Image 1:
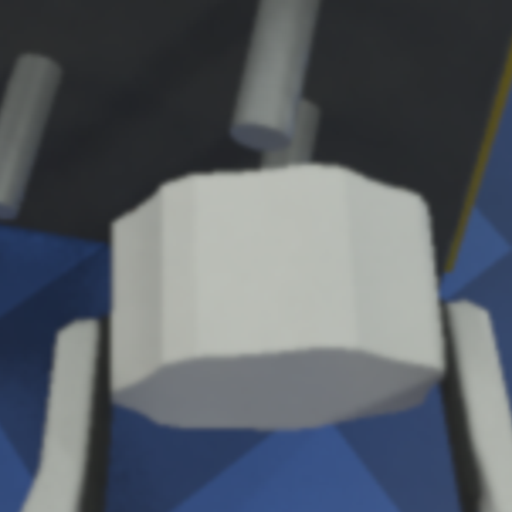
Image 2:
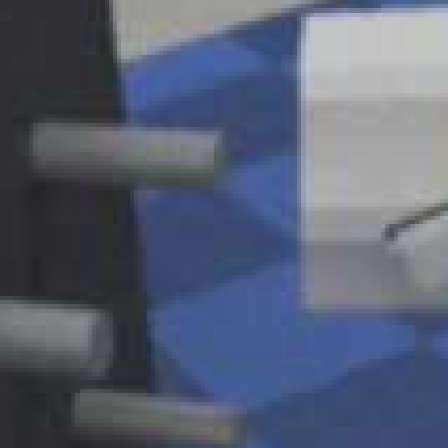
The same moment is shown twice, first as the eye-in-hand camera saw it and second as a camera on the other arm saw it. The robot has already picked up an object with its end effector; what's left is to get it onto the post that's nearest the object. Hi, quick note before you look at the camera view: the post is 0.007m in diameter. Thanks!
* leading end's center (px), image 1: (271, 225)
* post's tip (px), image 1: (260, 137)
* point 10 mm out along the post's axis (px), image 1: (243, 219)
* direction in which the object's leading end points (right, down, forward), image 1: [-0.05, -0.86, 0.52]
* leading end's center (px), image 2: (306, 168)
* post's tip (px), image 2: (220, 164)
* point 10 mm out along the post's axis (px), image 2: (301, 170)
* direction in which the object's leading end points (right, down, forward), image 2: [-0.99, -0.01, 0.16]
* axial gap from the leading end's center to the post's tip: 10 mm
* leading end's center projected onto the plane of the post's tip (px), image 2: (229, 162)
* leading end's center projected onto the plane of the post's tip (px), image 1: (287, 146)
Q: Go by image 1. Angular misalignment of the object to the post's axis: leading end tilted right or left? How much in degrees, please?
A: 13° left
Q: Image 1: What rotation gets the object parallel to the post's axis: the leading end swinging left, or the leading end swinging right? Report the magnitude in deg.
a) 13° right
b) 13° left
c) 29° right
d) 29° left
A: a
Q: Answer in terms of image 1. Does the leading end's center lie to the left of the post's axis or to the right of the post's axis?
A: right
